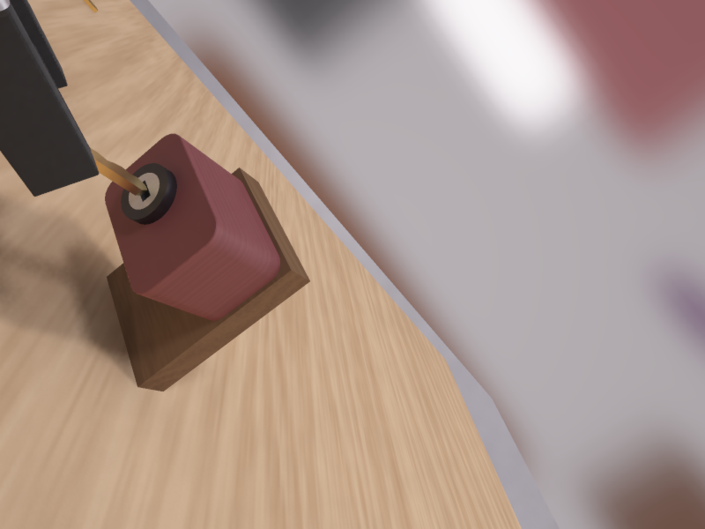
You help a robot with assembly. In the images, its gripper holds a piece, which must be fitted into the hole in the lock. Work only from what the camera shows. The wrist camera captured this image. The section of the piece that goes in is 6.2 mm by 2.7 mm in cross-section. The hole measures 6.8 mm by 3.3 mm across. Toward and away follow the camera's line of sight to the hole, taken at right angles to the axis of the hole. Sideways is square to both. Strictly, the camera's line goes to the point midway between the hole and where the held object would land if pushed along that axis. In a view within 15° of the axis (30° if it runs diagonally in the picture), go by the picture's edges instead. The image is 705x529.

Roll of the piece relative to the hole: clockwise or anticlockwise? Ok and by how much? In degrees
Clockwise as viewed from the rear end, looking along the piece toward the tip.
Anticlockwise, 2°

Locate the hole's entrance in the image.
[143, 191]

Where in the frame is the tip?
[143, 190]

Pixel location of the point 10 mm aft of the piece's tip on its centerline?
[118, 174]

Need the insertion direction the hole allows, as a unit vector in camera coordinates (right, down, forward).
[0.44, 0.32, 0.84]

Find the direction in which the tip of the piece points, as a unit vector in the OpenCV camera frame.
[0.39, 0.35, 0.85]

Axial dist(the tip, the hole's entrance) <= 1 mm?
Yes

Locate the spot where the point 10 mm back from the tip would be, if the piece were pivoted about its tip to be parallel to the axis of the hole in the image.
[117, 175]

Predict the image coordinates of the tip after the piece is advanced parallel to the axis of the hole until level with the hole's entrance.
[143, 191]
